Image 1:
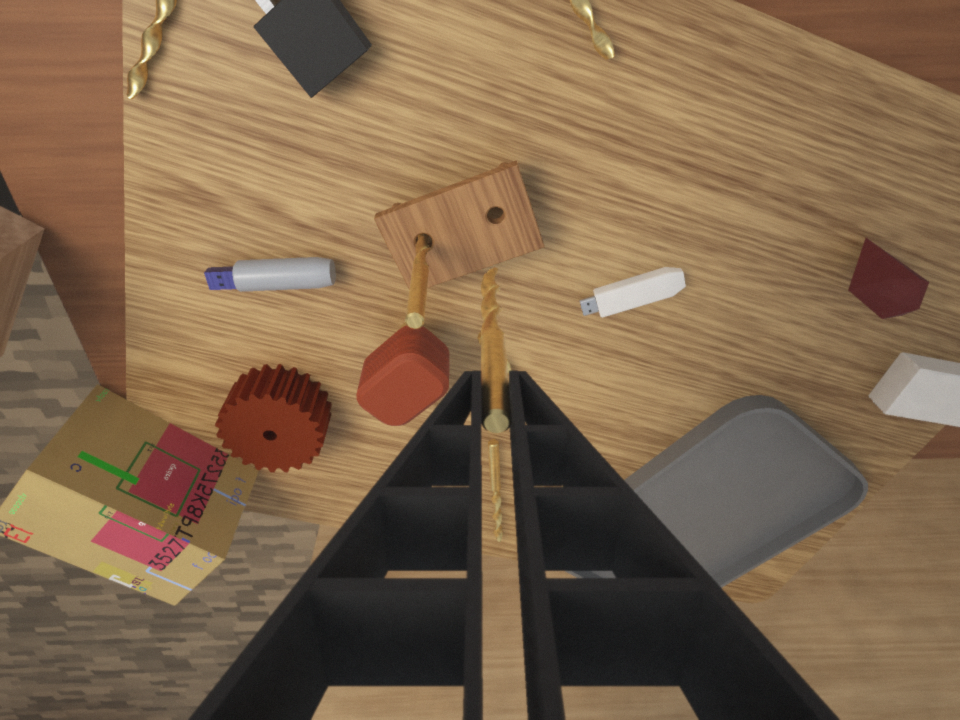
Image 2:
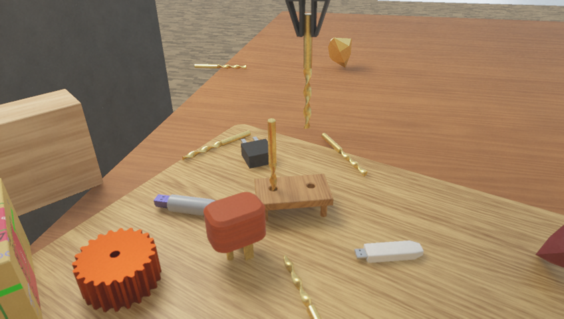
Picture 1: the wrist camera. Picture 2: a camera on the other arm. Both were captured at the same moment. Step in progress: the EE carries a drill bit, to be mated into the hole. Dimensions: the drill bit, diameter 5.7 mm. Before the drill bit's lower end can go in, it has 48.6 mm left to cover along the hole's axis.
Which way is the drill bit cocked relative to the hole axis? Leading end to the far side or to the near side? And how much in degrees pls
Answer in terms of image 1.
far side, 6°
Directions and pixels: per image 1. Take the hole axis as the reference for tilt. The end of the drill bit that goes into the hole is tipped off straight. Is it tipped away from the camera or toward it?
away
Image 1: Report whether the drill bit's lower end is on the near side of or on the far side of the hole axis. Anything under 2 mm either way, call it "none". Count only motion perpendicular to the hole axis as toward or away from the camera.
none
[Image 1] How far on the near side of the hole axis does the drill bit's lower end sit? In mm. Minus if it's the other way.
1
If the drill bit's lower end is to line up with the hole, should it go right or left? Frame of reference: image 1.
right
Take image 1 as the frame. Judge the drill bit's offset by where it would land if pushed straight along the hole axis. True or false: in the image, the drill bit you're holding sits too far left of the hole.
True
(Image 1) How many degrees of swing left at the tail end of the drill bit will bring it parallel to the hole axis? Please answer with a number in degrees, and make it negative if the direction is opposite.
-1
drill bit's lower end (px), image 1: x=490, y=274
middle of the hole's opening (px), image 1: x=495, y=216
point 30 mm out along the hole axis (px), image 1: x=500, y=250
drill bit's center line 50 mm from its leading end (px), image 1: x=493, y=354
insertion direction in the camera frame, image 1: [-0.03, -0.57, 0.82]
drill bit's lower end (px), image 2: x=307, y=127
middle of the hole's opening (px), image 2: x=310, y=185
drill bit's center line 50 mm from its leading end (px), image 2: x=307, y=56
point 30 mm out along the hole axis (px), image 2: x=312, y=151
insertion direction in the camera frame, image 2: [0.02, 0.86, 0.52]
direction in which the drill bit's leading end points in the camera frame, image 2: [0.02, 0.90, 0.43]
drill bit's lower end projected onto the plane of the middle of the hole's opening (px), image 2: x=305, y=184
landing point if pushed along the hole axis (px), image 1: x=484, y=214
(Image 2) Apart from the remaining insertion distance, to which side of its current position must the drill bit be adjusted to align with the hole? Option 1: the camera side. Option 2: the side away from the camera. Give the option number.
1
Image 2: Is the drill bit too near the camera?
No
